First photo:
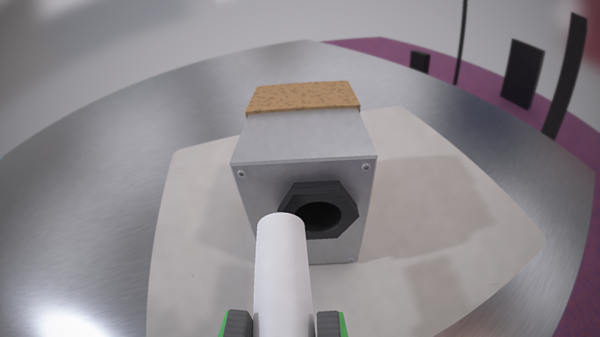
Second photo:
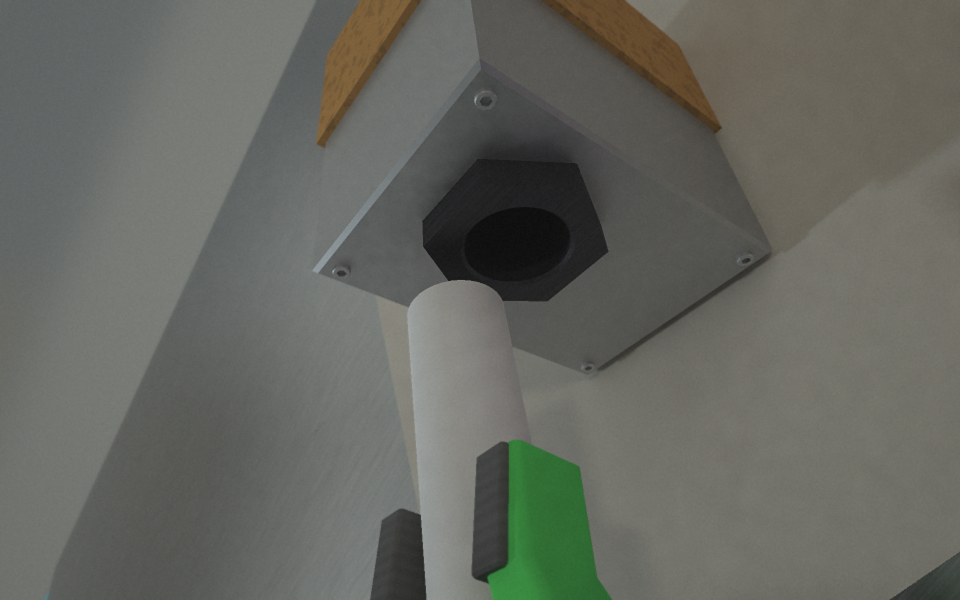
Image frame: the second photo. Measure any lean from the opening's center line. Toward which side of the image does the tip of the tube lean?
Left
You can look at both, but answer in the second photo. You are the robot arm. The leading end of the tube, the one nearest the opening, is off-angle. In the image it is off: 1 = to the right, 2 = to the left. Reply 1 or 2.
2
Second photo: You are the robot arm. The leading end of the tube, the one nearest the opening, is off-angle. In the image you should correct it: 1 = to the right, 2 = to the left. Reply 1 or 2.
1
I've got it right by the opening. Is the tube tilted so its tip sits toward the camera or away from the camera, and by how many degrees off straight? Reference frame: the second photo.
Tip away from the camera, 3°
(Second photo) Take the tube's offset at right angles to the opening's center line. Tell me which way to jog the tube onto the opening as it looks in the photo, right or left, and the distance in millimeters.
Right, 16.0 millimeters
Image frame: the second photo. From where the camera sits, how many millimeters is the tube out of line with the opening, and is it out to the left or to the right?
16.0 mm, to the left
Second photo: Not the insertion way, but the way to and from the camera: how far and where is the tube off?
9.9 mm too far from the camera
